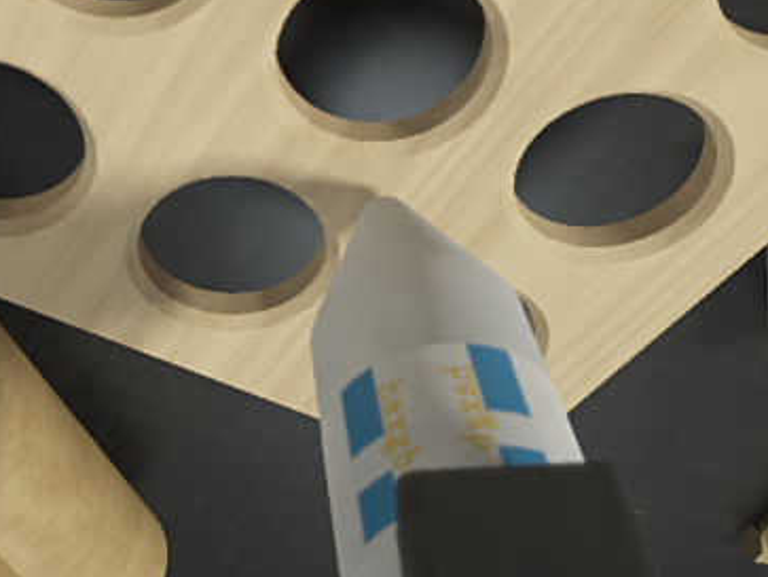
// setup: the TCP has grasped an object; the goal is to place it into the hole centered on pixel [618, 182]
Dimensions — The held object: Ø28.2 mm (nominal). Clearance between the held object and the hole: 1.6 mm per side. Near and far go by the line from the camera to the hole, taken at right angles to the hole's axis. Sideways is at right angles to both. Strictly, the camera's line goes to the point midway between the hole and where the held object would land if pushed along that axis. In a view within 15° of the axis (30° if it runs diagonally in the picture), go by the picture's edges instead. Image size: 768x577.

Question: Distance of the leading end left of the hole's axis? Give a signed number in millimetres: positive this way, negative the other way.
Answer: +35.0
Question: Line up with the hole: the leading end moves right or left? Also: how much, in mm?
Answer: 35.0 mm right
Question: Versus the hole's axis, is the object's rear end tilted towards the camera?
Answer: Yes
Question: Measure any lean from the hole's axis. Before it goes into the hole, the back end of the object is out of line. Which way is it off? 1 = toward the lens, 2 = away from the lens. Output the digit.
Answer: 1
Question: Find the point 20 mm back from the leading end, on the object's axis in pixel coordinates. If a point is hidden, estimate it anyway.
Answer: (409, 307)
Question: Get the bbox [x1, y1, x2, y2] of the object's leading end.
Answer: [361, 195, 407, 231]
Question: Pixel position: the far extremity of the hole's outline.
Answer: (634, 251)
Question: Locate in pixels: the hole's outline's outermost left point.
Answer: (518, 210)
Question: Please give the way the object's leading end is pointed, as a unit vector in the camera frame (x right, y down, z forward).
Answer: [-0.05, -0.51, 0.86]
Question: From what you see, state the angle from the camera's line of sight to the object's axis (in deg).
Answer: 40
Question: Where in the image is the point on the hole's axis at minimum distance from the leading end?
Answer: (627, 202)
